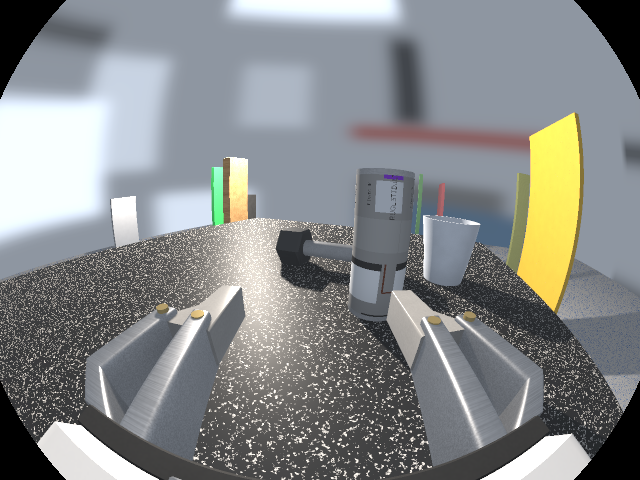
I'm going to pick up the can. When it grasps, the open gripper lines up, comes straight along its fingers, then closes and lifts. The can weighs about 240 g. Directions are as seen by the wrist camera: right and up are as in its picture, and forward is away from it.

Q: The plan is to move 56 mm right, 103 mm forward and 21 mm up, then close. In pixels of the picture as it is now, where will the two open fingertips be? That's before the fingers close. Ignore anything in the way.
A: [346, 246] and [412, 247]

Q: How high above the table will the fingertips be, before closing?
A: 66 mm

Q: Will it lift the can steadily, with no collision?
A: Yes.

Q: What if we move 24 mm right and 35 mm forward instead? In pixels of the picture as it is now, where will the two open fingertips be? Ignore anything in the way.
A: [304, 287] and [408, 287]

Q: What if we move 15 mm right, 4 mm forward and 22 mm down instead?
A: [280, 346] and [411, 343]
